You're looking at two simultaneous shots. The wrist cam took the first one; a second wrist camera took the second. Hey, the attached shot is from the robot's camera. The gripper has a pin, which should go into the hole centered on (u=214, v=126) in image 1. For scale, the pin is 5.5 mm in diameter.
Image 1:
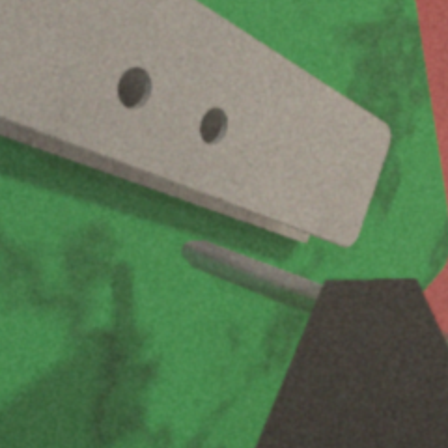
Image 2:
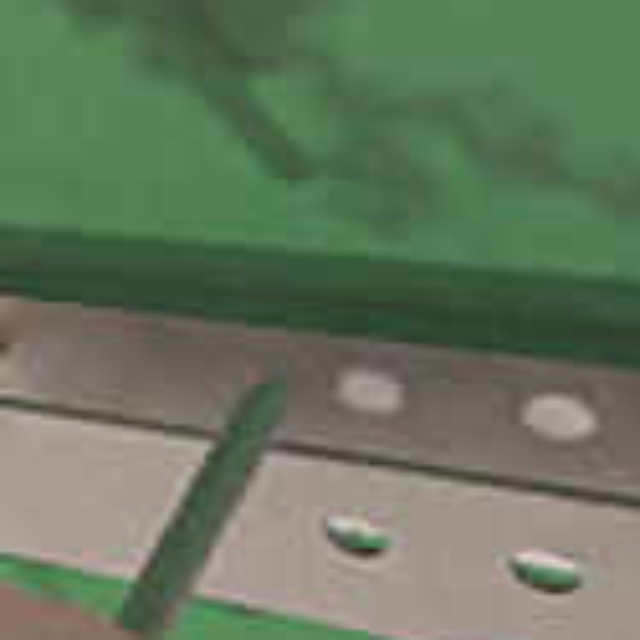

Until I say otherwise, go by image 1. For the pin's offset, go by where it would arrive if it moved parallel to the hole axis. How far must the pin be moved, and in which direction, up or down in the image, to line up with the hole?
23 mm up

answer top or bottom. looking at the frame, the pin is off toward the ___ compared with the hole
bottom
